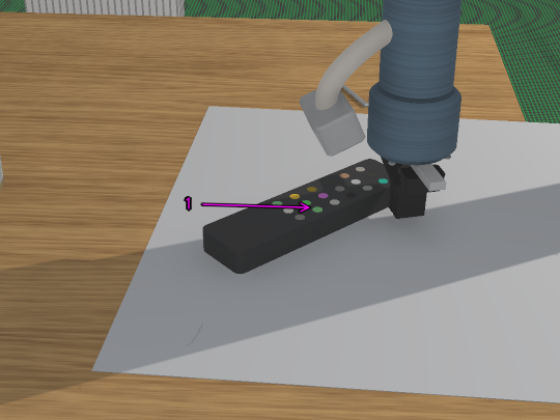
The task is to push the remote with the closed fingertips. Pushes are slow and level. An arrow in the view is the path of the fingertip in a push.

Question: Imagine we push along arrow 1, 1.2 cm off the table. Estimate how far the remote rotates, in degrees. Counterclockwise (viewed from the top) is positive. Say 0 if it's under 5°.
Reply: 14
